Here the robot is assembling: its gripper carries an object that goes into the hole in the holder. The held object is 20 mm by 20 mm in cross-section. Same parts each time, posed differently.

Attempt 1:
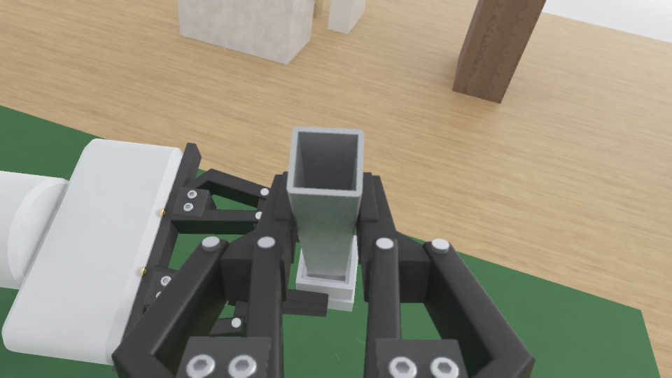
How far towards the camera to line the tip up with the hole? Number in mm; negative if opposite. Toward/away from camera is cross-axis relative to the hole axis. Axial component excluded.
0.0

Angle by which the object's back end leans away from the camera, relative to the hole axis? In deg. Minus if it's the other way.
-7

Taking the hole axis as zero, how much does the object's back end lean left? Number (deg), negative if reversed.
0

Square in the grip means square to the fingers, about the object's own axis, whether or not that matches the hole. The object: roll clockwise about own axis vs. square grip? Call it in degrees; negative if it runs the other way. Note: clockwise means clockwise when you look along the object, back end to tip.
3

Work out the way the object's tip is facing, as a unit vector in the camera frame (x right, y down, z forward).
[0.00, 0.37, 0.93]

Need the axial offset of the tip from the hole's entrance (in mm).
5.4 mm

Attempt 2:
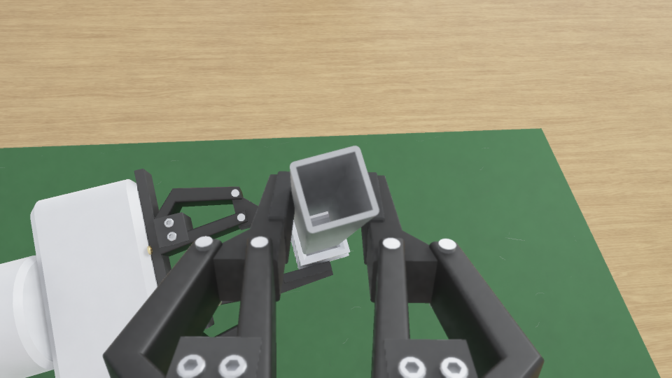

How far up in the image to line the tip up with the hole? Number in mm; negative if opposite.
0.9

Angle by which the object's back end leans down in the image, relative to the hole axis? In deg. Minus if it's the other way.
0

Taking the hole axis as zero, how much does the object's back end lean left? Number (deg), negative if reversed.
1

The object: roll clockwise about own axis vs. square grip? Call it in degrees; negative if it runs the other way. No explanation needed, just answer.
-17

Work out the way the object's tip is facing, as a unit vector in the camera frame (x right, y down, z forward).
[-0.07, 0.20, 0.98]

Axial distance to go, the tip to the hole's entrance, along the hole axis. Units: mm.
Can't tell exactly when looking along the axis: roughly 16 to 43 mm. A look from the side would settle it.

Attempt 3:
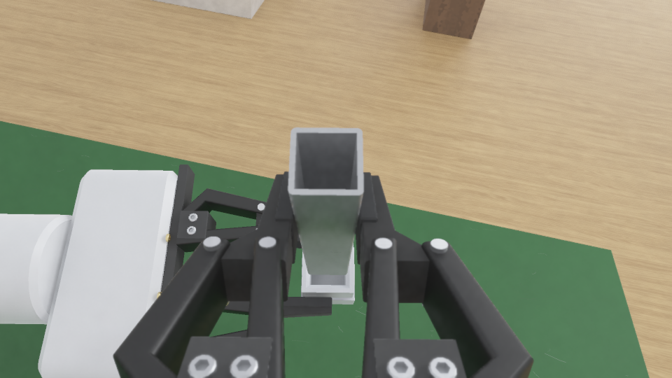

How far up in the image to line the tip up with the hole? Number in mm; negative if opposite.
0.0

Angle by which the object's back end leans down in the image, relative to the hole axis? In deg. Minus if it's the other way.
0

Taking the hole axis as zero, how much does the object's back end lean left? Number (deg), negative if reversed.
0

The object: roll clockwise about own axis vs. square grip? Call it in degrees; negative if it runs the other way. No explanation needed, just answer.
0

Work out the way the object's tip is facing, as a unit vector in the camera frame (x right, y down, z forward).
[0.00, 0.37, 0.93]

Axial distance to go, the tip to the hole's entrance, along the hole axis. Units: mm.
Can't tell exactly when looking along the axis: roughly 18 to 45 mm. A look from the side would settle it.
